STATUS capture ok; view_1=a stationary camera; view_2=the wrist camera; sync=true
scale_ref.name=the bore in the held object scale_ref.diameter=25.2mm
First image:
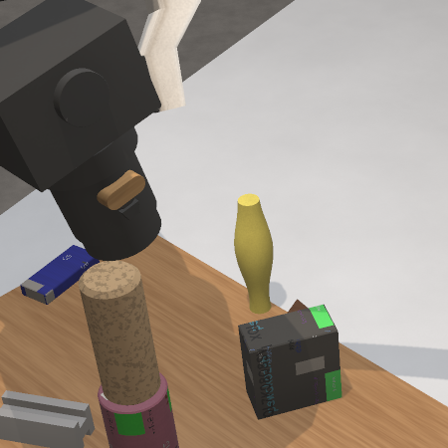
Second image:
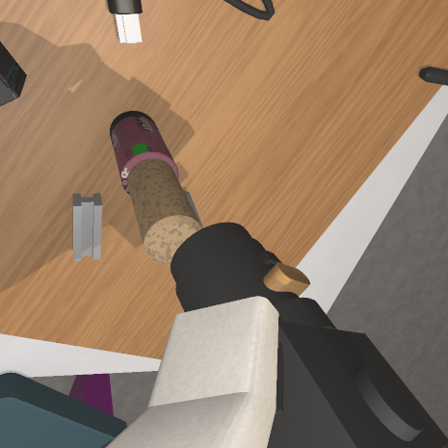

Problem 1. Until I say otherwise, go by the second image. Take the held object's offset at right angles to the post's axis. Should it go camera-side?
No.
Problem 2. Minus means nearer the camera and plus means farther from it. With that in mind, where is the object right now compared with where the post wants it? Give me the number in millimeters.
-9.1 mm
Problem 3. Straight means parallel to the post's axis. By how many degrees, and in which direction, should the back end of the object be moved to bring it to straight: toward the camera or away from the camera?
12°, toward the camera
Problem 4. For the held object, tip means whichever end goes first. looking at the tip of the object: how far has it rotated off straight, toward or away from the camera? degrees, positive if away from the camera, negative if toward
-12°
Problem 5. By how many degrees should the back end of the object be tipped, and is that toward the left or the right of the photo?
4°, toward the left.
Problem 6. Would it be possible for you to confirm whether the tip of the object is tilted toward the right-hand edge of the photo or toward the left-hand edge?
It is tilted toward the left-hand edge.
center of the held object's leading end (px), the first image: (123, 233)
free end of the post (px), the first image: (108, 275)
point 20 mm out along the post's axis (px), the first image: (99, 232)
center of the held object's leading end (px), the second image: (211, 254)
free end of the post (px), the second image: (175, 243)
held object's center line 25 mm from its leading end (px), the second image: (244, 311)
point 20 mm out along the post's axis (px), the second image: (187, 274)
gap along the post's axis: 25.4 mm
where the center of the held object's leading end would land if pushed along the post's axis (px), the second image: (193, 215)
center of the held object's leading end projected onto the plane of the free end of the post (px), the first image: (134, 288)
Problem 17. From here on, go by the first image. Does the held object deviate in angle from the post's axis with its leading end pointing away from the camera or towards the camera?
away
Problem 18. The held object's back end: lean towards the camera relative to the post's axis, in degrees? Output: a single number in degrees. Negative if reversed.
3
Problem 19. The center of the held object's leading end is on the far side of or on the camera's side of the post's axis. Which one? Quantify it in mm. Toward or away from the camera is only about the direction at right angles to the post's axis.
11.1 mm to the camera's side
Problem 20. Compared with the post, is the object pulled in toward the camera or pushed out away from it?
Pulled in
